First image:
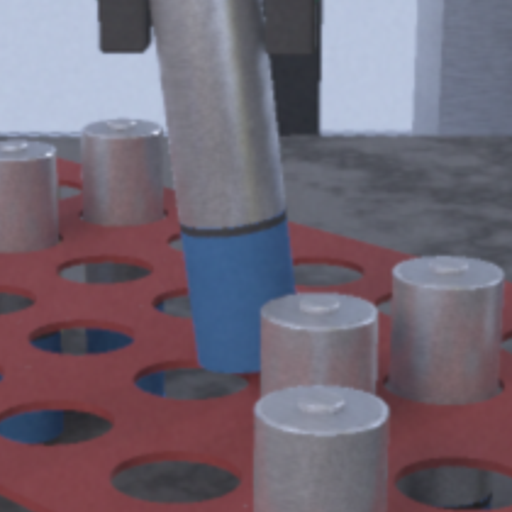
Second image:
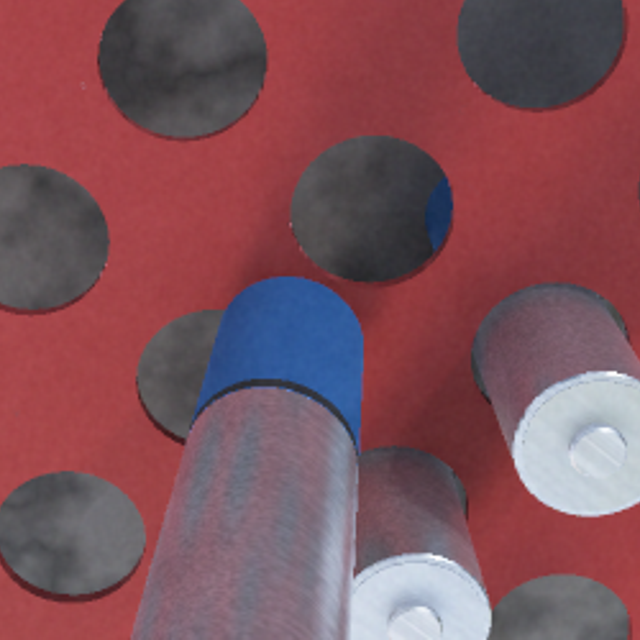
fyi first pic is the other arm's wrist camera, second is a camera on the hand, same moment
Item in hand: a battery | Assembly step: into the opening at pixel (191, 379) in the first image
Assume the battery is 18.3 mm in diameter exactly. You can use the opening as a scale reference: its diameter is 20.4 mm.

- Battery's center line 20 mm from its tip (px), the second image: (275, 432)

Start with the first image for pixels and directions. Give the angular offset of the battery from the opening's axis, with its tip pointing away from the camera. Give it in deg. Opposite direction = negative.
-1

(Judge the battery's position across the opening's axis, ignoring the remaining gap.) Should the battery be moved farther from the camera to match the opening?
No

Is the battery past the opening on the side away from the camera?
Yes
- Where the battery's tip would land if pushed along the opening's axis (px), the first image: (250, 368)
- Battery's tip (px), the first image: (250, 356)
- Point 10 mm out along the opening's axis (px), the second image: (214, 425)

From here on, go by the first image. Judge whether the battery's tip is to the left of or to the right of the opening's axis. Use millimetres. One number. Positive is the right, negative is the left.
+10.2
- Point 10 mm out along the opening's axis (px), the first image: (191, 324)

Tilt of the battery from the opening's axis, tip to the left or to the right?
Right
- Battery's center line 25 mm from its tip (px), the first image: (233, 219)
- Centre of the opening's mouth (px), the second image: (215, 381)
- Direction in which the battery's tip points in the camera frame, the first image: [0.15, 0.94, 0.32]
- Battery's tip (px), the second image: (290, 342)
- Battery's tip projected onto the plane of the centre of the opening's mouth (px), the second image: (289, 333)

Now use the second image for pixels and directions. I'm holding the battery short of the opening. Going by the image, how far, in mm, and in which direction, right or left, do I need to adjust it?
9.7 mm, left
